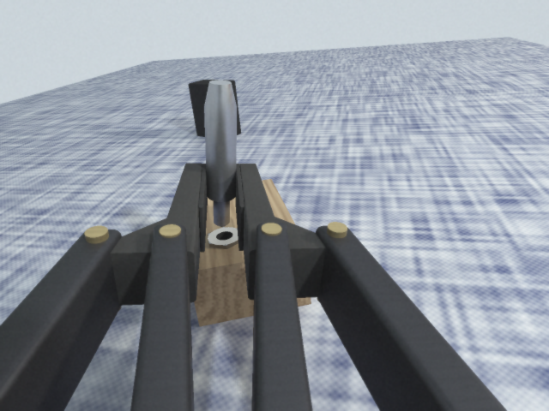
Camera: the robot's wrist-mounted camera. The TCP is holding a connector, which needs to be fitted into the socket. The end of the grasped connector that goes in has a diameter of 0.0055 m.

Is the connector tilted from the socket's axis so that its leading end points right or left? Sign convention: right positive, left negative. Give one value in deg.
-7

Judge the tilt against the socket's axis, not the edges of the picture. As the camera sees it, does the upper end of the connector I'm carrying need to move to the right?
No

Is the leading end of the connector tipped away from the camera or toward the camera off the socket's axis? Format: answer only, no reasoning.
away
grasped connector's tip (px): (221, 223)
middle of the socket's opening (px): (224, 235)
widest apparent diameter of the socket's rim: 17 px
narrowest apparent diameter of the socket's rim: 9 px
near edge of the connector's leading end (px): (222, 226)
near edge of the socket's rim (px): (225, 240)
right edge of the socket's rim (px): (232, 234)
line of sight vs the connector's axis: 58 degrees

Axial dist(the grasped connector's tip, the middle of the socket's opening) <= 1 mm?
no
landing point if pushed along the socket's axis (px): (223, 237)
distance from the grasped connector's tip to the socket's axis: 1 mm
